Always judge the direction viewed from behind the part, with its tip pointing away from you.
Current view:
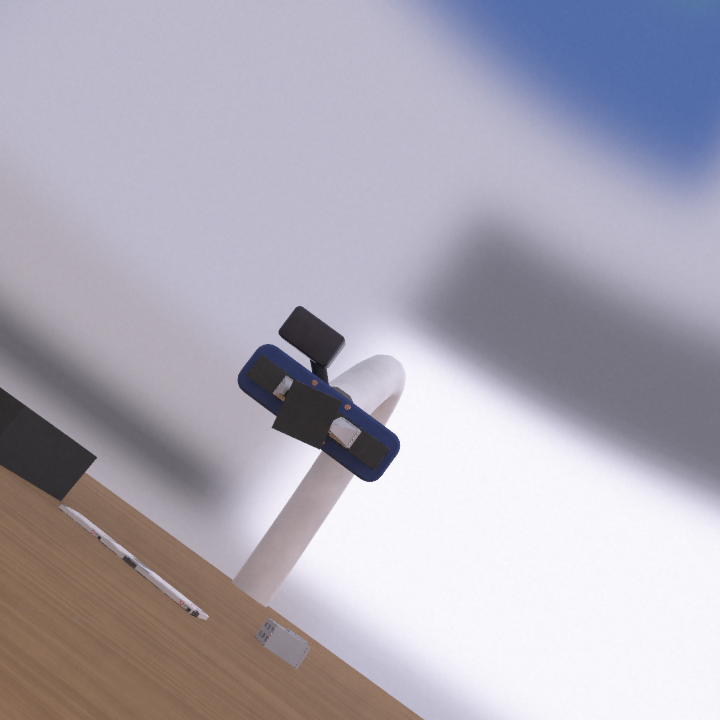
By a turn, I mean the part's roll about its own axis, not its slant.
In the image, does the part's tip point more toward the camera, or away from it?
toward
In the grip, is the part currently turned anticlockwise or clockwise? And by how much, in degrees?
12 degrees clockwise
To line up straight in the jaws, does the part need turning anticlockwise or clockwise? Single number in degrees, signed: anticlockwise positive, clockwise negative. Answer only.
12
